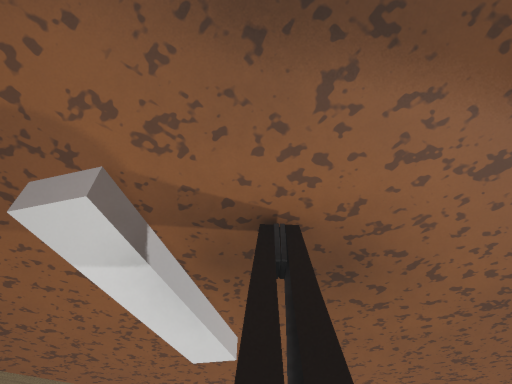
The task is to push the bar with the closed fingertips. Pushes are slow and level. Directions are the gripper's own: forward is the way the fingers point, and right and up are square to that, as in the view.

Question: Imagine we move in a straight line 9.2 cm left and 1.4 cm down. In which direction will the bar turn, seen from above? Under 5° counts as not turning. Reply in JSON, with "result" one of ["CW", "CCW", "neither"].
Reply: {"result": "CCW"}

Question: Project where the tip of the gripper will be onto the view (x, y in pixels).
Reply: (65, 248)

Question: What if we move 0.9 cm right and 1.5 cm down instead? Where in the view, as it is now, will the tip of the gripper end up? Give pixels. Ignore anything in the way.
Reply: (297, 253)

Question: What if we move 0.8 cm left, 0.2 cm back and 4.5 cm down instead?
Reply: (256, 290)

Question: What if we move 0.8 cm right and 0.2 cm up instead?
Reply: (297, 229)
